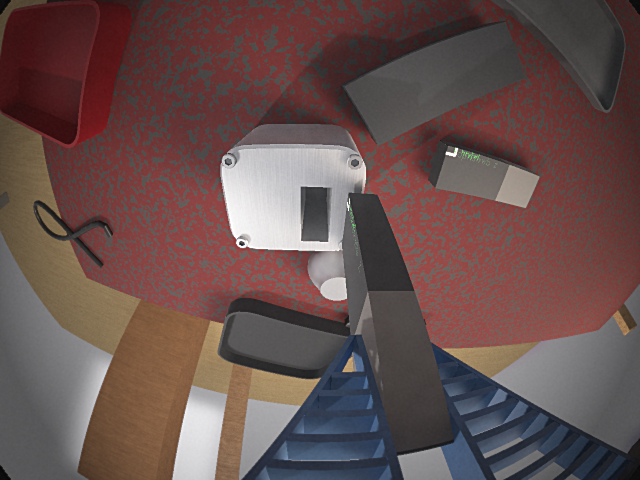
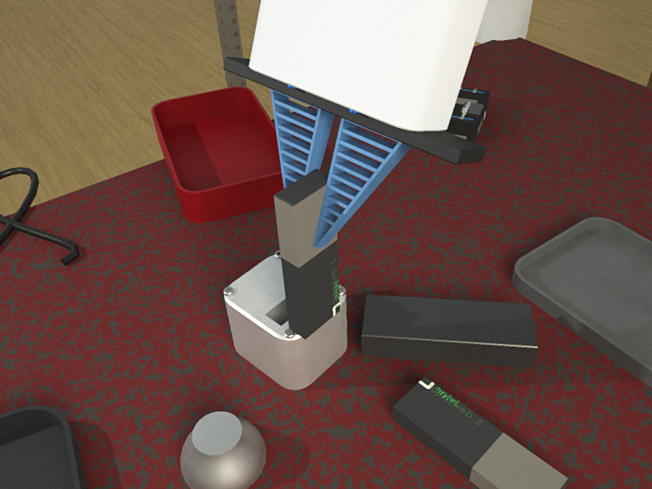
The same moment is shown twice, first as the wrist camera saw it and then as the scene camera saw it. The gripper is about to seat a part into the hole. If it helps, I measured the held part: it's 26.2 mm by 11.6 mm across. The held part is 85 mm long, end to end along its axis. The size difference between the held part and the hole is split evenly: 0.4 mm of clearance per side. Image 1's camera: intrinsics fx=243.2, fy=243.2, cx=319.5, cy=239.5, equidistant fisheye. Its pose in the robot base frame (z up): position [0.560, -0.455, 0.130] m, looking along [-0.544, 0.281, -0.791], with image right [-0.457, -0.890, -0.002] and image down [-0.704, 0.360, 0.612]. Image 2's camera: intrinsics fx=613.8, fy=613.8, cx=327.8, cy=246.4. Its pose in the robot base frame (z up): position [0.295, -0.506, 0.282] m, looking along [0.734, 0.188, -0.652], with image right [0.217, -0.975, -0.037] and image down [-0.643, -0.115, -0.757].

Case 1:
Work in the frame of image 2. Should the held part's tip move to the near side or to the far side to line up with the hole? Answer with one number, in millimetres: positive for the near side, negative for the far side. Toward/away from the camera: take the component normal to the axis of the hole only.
-14

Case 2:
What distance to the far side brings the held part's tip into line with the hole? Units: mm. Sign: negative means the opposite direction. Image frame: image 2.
14

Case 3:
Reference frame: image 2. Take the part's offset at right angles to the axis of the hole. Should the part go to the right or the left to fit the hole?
It should go to the left.

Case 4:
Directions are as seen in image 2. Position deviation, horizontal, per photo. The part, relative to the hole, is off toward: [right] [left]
Right
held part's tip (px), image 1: (358, 221)
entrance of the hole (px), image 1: (315, 216)
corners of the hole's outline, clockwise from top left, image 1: (300, 186), (332, 187), (328, 242), (300, 241)
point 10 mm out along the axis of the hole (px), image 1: (315, 229)
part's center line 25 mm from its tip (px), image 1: (367, 261)
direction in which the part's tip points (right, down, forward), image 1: [0.00, -0.61, 0.79]
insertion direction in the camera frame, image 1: [0.00, -0.61, 0.79]
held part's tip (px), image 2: (314, 319)
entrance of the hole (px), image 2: (290, 305)
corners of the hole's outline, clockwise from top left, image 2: (264, 314), (299, 287), (316, 297), (281, 326)
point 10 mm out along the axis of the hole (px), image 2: (289, 292)
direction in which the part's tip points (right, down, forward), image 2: [0.04, 0.76, 0.65]
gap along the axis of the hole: 2 mm
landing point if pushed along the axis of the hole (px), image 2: (315, 322)
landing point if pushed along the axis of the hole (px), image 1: (357, 218)

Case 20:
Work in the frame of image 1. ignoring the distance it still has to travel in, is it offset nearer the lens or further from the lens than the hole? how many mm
further from the lens, 3 mm

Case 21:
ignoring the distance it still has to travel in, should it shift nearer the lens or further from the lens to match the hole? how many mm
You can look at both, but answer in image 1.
nearer the lens, 3 mm
